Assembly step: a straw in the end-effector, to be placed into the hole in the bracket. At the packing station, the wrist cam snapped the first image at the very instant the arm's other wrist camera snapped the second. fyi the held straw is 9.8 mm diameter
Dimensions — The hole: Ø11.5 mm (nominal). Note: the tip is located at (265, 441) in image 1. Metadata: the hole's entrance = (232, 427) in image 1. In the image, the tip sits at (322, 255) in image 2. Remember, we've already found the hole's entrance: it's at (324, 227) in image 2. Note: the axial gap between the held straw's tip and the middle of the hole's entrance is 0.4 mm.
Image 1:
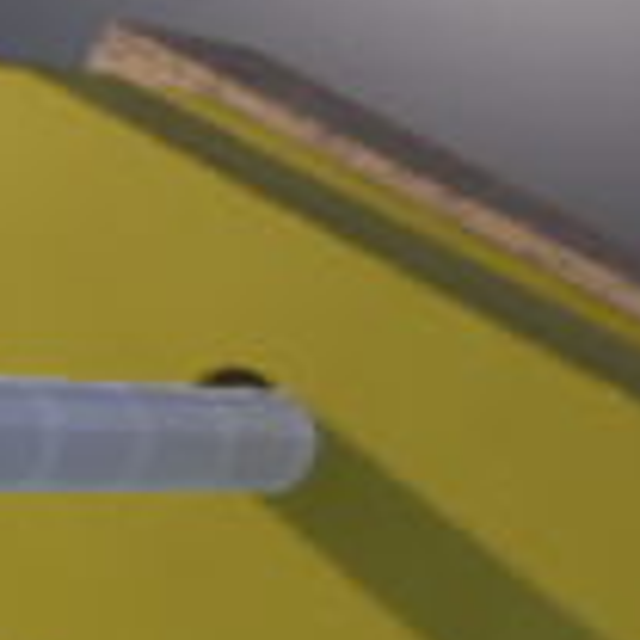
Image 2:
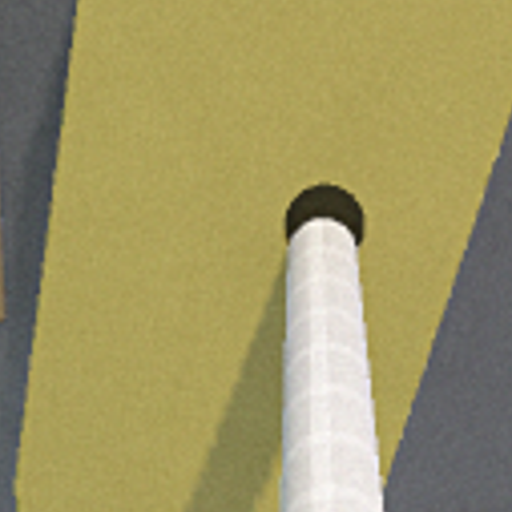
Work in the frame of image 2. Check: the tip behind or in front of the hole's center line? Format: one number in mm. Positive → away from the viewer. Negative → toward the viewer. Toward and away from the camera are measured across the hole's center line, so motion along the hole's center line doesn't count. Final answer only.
3.7
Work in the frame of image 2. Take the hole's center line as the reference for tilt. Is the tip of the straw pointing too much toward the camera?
No
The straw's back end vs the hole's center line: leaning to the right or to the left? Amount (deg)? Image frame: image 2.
2° right
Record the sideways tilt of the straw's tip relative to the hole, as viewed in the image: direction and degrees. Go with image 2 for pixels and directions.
Left, 2°
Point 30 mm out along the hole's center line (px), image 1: (38, 435)
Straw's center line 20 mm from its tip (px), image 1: (133, 438)
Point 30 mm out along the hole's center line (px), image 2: (320, 309)
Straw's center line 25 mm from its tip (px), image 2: (324, 315)
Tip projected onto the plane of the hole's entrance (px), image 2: (322, 254)
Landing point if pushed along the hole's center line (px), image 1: (267, 441)
